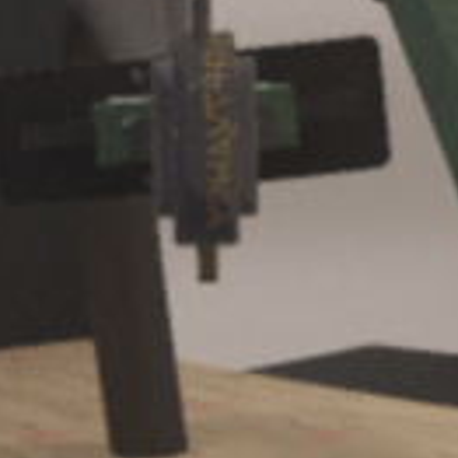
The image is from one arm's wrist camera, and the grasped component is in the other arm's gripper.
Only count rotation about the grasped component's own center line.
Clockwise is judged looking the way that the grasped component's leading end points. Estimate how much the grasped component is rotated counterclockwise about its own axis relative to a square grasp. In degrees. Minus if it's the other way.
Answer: 4
